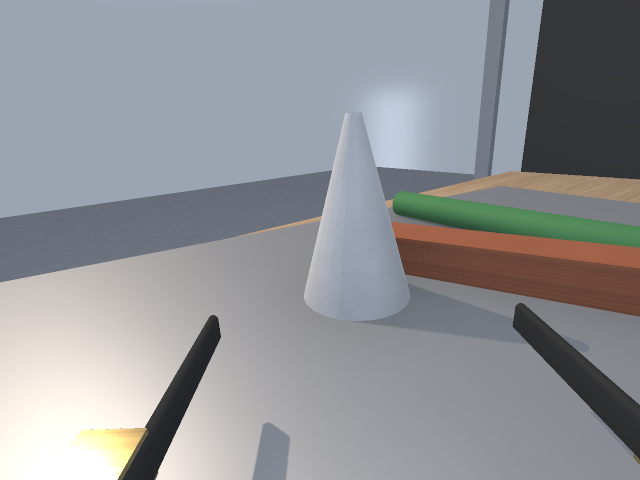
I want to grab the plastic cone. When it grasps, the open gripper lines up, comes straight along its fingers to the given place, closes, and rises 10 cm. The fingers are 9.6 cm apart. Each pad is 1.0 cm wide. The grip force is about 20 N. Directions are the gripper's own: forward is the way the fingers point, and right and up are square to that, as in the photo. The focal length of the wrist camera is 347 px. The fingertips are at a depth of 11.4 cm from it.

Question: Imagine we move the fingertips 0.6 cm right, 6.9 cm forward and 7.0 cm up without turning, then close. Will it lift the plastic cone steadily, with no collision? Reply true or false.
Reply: false
